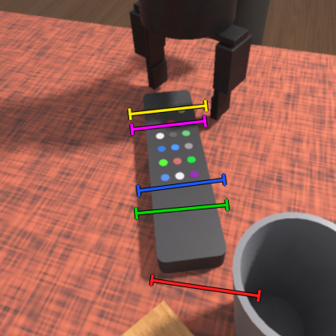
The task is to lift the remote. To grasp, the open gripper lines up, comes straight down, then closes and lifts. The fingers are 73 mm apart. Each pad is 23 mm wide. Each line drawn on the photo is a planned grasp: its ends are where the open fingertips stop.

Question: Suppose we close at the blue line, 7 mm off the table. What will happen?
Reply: It's held firmly, and lifts cleanly.
